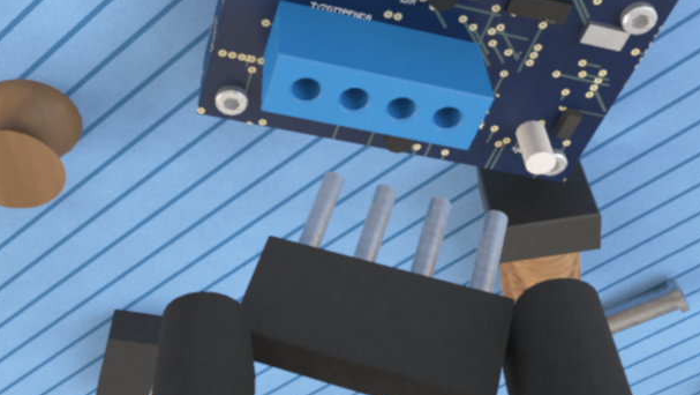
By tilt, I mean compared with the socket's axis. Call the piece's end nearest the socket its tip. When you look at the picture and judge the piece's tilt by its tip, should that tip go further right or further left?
The tip should go further left.
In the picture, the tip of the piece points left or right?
right
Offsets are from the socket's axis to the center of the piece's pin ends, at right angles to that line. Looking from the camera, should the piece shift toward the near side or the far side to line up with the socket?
Near side
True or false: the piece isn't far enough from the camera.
False
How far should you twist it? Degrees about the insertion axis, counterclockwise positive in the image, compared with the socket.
-17.0
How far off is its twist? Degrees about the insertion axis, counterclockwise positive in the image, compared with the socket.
+17.0
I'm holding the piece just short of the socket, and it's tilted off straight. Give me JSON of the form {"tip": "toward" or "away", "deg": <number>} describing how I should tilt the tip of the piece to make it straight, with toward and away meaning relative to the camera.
{"tip": "away", "deg": 6.8}
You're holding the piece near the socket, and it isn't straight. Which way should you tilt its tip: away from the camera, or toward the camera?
away
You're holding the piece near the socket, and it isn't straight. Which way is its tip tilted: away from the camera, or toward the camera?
toward
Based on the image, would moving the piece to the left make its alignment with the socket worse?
No
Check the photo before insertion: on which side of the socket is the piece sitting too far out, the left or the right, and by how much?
The right, 3.4 mm
